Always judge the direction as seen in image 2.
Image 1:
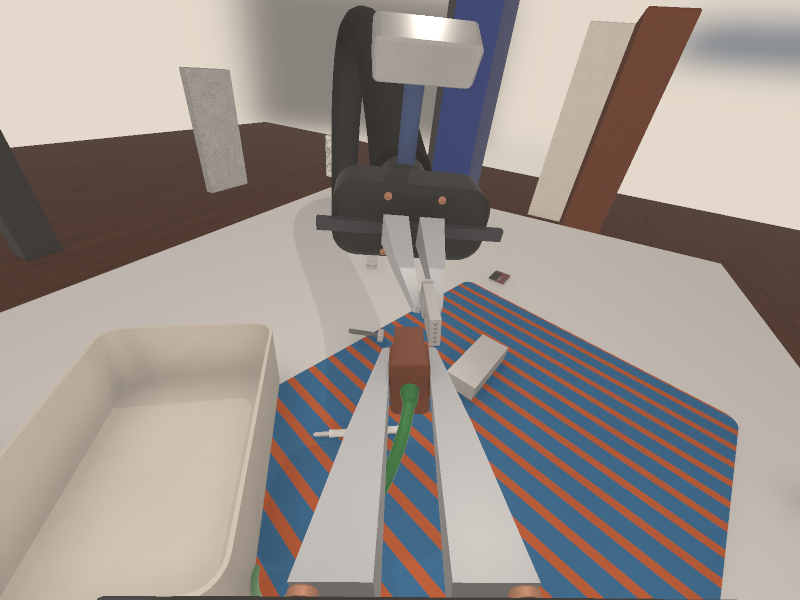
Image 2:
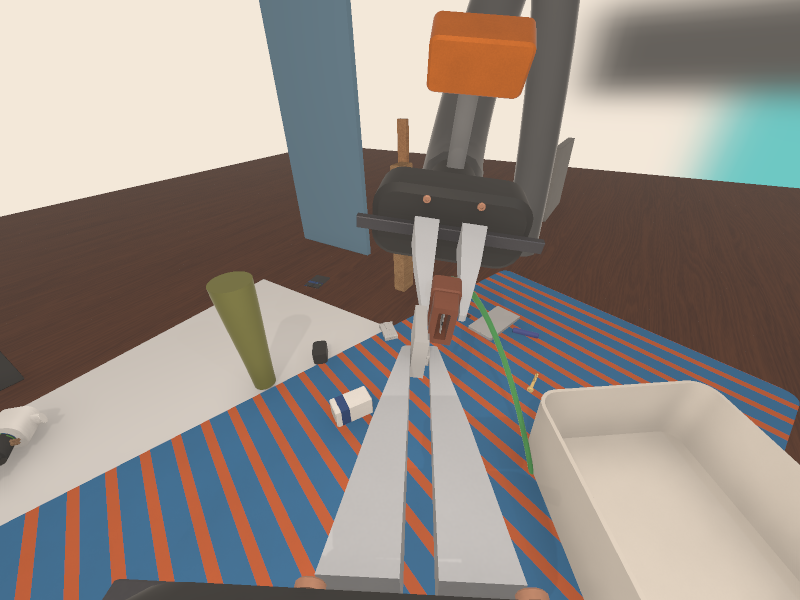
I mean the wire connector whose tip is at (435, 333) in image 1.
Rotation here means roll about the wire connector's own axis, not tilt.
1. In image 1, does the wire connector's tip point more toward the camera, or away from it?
Toward

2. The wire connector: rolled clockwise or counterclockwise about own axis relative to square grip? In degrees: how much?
Clockwise, 8°

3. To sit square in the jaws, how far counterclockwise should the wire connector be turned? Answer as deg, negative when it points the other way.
8
